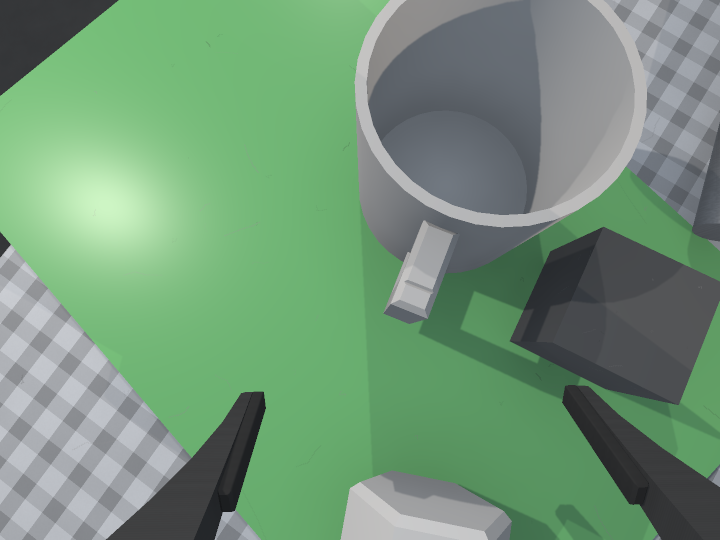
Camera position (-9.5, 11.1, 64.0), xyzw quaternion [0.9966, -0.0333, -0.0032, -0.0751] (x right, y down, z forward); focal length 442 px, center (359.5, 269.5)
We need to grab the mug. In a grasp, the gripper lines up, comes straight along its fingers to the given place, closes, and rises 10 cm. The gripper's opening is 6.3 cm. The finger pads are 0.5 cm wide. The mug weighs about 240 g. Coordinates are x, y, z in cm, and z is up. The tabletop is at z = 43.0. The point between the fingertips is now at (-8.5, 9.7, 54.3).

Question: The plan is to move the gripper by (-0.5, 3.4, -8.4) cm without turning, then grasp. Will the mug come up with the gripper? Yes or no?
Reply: Yes
